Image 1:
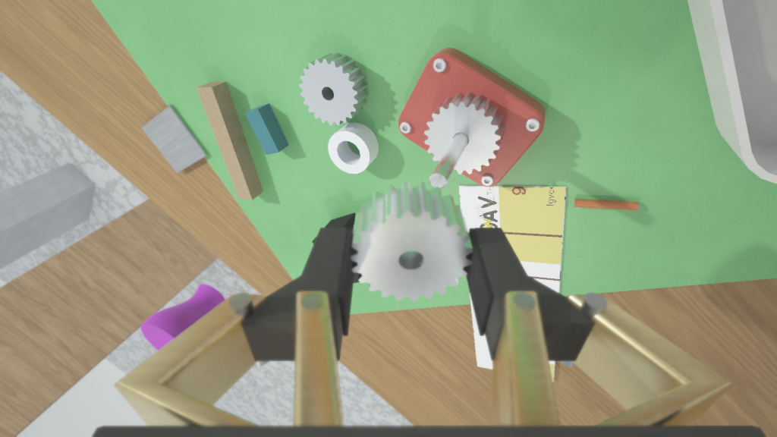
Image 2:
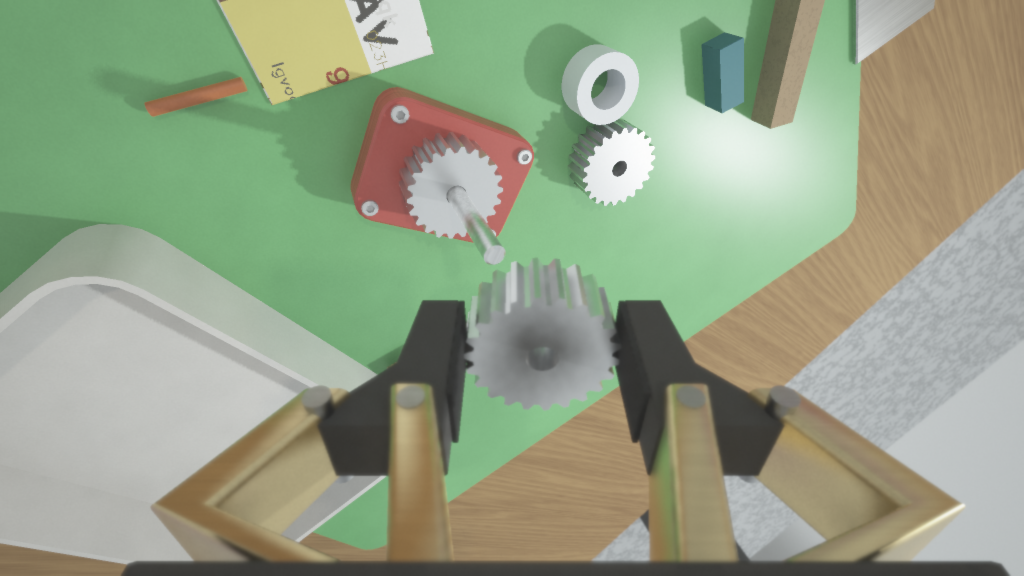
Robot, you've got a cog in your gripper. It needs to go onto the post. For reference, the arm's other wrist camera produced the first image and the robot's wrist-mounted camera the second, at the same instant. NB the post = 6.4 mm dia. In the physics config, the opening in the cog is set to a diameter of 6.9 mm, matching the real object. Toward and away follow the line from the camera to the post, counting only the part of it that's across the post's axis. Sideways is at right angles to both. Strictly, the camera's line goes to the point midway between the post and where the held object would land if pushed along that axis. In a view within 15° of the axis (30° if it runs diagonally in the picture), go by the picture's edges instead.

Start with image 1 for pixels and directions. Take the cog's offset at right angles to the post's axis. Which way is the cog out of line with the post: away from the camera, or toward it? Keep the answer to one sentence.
It is out of line away from the camera.
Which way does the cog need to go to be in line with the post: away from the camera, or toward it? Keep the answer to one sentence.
It needs to go toward the camera.
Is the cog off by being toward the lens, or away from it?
Away from the lens, 1 mm.
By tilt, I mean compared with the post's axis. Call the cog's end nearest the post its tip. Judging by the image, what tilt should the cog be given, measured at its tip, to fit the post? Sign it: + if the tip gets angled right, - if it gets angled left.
20°
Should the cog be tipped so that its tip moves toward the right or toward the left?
Its tip should move toward the right.
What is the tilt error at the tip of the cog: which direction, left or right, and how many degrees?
Left, 20°
